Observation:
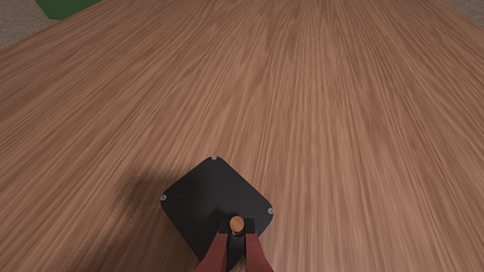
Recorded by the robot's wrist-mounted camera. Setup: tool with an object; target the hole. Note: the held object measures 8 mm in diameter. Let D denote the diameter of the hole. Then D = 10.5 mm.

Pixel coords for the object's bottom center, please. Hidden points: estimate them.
[238, 228]
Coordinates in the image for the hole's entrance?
[238, 230]
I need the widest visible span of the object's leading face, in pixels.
12
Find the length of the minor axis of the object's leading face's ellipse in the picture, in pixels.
11
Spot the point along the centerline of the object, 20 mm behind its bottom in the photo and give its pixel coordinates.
[237, 225]
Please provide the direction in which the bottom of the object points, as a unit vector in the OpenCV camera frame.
[0.00, 0.51, 0.86]
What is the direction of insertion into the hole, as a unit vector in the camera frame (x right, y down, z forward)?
[0.00, 0.59, 0.81]
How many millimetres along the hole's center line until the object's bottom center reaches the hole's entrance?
Hard to tell when looking along the axis: roughly 10 to 26 mm. A side view would settle it.
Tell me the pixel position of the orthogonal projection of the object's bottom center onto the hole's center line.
[238, 226]
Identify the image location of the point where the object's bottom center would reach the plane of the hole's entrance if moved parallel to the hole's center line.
[238, 232]
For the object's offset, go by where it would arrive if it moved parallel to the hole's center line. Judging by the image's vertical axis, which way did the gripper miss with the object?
Down
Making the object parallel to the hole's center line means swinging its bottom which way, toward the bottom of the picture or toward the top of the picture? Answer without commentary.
down
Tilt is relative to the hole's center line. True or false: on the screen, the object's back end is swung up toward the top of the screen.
False
